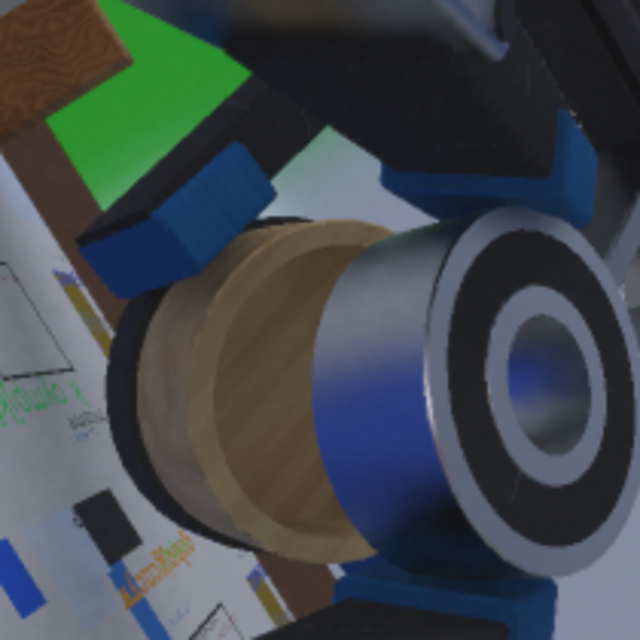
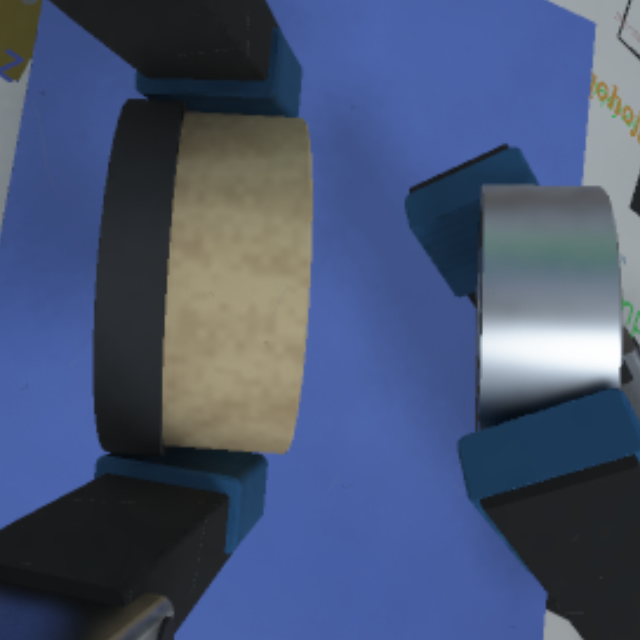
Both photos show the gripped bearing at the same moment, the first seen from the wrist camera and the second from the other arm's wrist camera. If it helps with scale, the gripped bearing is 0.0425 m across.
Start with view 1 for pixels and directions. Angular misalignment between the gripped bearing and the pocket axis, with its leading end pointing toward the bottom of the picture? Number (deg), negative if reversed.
11

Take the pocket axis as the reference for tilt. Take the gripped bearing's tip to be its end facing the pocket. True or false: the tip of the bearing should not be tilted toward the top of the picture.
False

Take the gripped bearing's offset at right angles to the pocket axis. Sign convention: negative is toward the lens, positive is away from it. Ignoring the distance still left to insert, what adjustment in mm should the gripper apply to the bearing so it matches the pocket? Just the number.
5.3

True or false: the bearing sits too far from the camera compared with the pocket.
False

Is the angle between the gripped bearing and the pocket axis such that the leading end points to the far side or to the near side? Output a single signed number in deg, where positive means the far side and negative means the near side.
-11

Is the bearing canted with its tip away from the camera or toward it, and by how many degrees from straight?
Tip toward the camera, 11°

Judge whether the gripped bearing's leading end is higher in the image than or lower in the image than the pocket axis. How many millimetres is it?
higher, 0.1 mm
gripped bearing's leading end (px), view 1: [440, 400]
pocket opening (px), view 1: [349, 390]
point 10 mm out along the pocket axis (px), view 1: [387, 395]
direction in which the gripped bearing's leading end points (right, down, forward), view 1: [-0.77, 0.18, 0.61]
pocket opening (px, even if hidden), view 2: [292, 283]
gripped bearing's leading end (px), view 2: [478, 321]
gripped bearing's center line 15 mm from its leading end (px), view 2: [584, 327]
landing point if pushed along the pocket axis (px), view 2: [289, 308]
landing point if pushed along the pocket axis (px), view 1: [319, 386]
